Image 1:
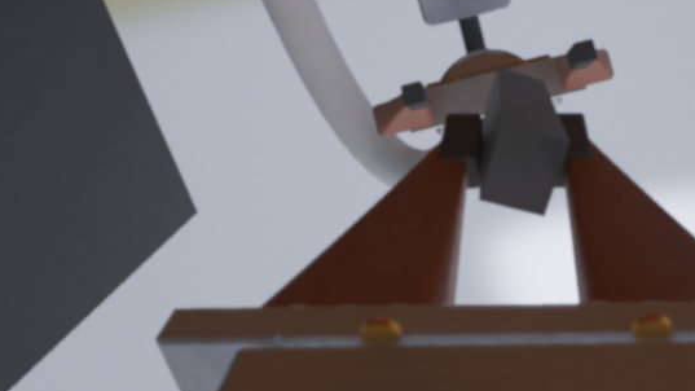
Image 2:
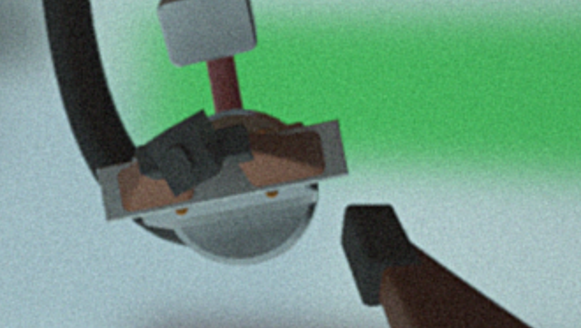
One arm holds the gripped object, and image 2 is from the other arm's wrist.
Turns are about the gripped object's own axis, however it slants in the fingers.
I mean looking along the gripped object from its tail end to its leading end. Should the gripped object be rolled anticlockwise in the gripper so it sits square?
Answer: yes
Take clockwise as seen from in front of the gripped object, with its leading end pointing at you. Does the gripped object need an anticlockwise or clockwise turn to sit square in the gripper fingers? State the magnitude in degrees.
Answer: 17° clockwise
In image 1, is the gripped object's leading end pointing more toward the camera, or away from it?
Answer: away
